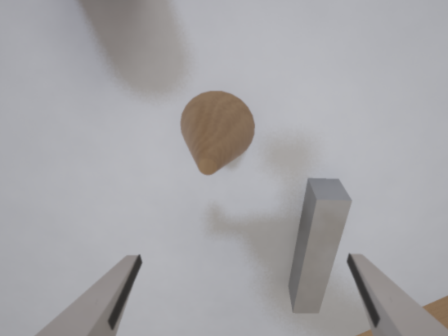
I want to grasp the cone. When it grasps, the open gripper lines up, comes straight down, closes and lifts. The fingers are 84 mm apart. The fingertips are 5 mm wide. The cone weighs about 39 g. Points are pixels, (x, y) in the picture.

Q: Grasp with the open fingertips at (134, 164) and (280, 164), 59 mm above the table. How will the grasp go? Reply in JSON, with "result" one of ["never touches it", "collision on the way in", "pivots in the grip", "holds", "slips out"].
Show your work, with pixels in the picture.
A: Way in: clear.
The fingers overlap it by 3 mm from their tips.
Width at the pads: 12 mm
Once gripped, the pads press on it about 20° from head-on.
Weight: about 39 g
Center of mass: (215, 137), 0 mm horizontally from the middle of where it's gripped
The pads can hold that.
Answer: {"result": "holds"}
